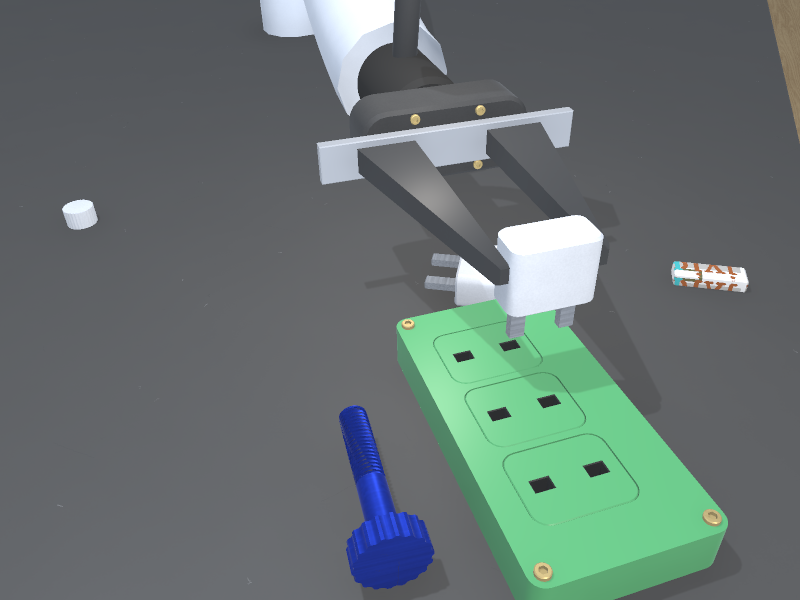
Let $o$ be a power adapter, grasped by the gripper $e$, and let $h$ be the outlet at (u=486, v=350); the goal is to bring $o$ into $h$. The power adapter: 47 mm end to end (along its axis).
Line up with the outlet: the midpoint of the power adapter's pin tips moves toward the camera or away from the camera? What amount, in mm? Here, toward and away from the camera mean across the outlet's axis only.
away, 7.2 mm
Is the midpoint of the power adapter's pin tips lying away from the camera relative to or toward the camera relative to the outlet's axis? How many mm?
toward, 7.2 mm
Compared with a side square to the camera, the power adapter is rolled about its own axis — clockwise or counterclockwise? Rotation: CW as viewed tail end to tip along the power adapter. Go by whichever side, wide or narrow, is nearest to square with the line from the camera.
counterclockwise
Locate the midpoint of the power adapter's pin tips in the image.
(539, 329)
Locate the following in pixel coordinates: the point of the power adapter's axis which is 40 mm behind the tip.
(548, 247)
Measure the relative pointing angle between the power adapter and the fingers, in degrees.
90°
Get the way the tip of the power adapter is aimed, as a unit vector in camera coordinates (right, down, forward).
[0.02, 0.80, 0.59]
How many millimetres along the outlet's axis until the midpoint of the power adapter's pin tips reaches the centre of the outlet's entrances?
20.3 mm
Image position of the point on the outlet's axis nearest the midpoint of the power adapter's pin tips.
(489, 314)
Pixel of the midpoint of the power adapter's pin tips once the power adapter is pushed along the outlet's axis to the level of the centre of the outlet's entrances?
(534, 366)
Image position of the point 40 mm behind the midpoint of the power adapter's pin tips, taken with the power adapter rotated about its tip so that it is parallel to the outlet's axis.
(548, 247)
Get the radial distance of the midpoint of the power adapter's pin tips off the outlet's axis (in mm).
22.3 mm
